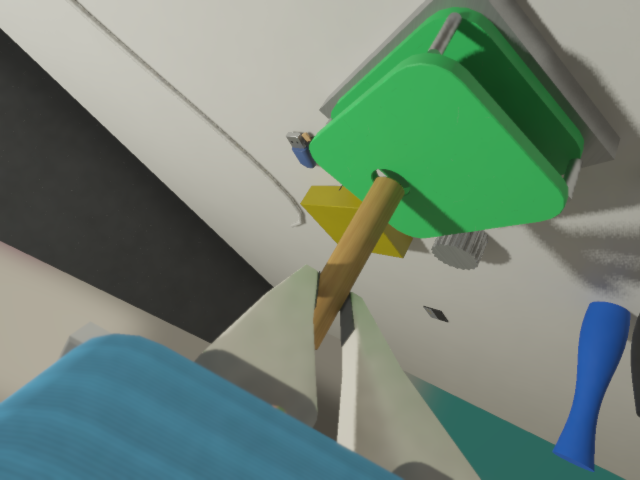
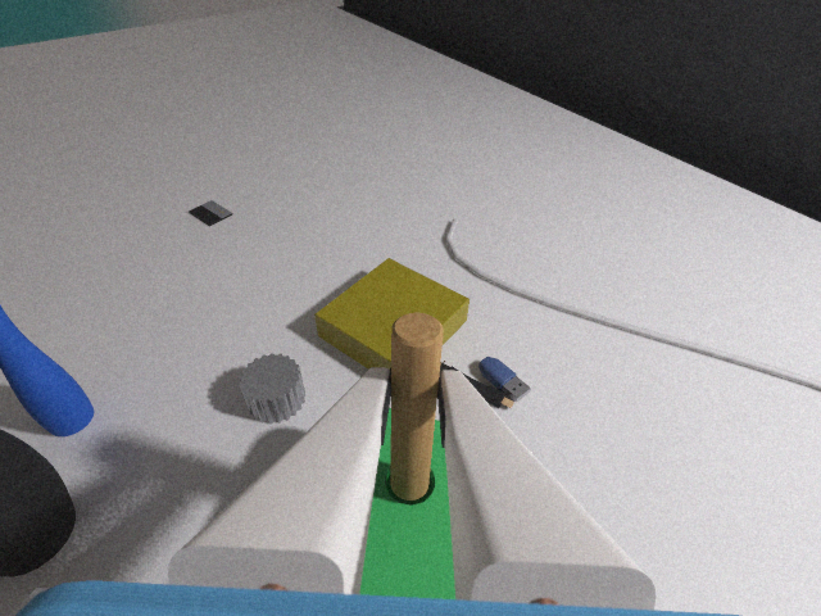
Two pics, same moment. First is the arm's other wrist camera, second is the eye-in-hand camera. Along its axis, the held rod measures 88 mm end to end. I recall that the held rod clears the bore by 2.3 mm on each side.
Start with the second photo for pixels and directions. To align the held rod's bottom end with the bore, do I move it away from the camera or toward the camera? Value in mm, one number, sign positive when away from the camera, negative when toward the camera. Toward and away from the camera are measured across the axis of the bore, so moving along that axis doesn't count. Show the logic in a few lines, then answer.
The second photo: tip at (409, 484), bore at (409, 480)
The first photo: tip at (390, 185), bore at (390, 183)
Let g be the gap along the axis, d the offset away from the second photo's camera, and s the offset to the right in the second photo
s ≈ -0.1 mm
In the second photo it looks -1.4 mm out along the axis: 0.44 g + 0.9 d = -1.4
In the first photo it looks 0.8 mm out along the axis: 0.85 g + 0.52 d - 0.11 s = 0.8
Solving: g = 2.7 mm, d = -2.9 mm
So: +2.9
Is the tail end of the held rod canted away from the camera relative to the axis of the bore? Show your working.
If it were straight, the held rod would be seen about 26° from end-on
It's seen about 32° from end-on
Its tail end leans 32 - 26 = 6° away from the camera, so its tip points toward the camera
So: Yes
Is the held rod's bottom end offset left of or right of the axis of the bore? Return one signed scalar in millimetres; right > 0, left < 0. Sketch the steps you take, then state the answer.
Tip at (409, 484), bore at (409, 480)
Gap along the axis ≈ 2.6 mm
Pushed straight in, it lands at (409, 486)
Its miss has a component of 0.2 px left
Scale that way ≈ 2.32 px/mm
Offset = 0.2 / 2.32 = 0.1 mm
So: -0.1
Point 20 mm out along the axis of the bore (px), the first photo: (373, 214)
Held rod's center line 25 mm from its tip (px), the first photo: (367, 226)
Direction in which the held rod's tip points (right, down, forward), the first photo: [0.50, -0.83, 0.23]
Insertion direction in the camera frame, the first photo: [0.47, -0.82, 0.33]
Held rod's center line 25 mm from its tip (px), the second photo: (411, 448)
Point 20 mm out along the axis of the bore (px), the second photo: (410, 457)
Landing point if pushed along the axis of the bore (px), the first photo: (392, 181)
